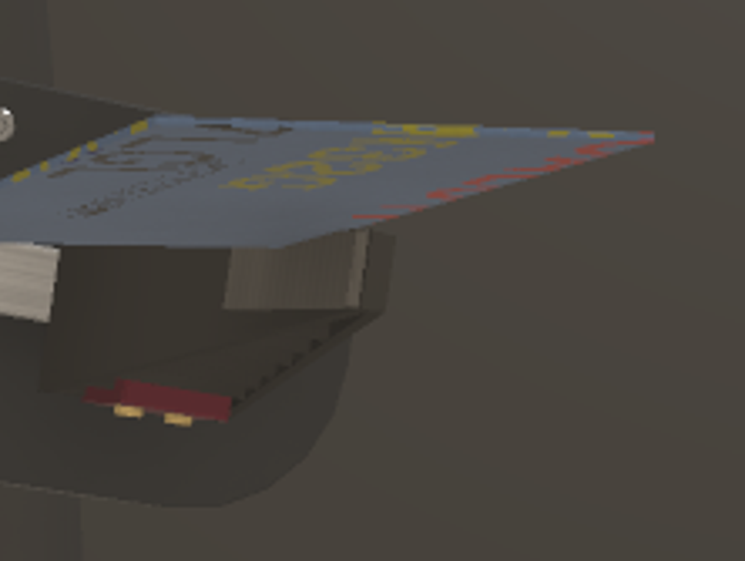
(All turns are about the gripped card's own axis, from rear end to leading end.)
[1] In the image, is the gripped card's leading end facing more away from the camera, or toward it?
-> Toward
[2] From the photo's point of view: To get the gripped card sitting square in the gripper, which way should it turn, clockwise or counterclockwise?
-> Clockwise
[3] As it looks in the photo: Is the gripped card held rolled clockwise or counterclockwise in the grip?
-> Counterclockwise
